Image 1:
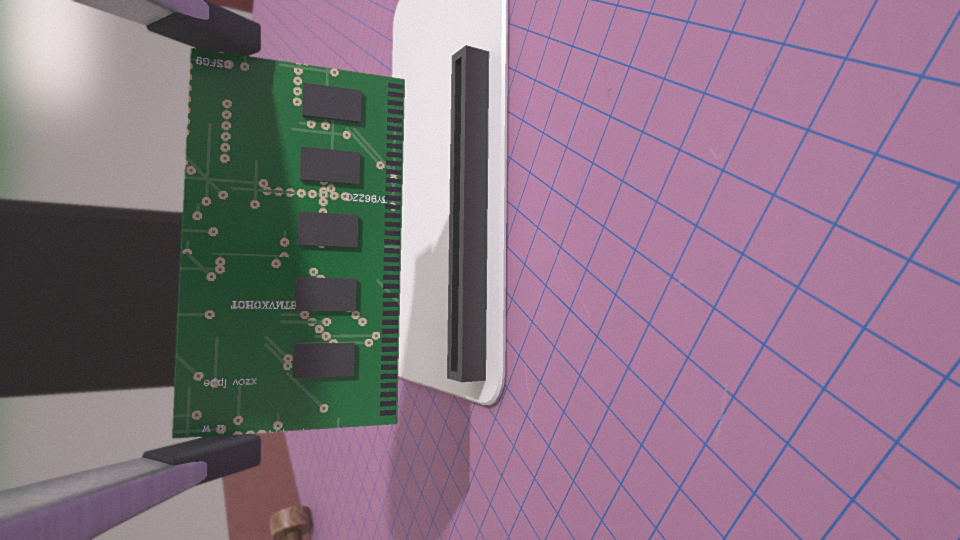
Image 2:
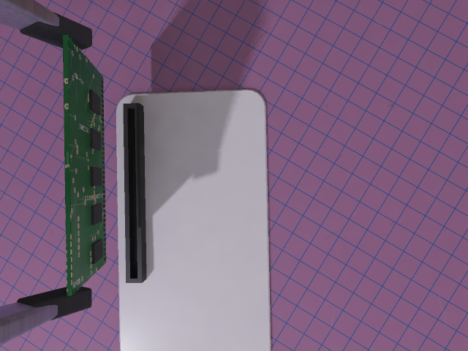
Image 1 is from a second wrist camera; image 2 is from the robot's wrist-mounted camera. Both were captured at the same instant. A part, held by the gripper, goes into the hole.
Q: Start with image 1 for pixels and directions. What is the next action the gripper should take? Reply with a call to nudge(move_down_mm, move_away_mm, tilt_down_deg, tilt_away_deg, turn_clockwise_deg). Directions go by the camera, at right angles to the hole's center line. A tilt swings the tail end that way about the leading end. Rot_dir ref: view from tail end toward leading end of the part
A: nudge(-9.7, 7.6, -1, -11, 0)
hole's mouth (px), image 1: [456, 212]
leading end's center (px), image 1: [400, 248]
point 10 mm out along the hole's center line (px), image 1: [420, 208]
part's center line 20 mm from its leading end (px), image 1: [309, 244]
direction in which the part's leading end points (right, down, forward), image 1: [0.94, 0.04, 0.34]
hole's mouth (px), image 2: [132, 192]
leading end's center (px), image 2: [102, 169]
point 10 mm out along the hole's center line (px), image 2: [124, 193]
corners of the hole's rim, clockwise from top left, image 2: [127, 107], [134, 107], [137, 278], [130, 278]
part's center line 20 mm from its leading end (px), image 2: [89, 167]
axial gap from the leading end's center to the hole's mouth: 18 mm
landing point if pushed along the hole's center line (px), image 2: [119, 170]
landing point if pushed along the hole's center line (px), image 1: [468, 252]
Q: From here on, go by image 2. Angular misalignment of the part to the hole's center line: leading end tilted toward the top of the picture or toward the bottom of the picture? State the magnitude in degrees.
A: 0.0°
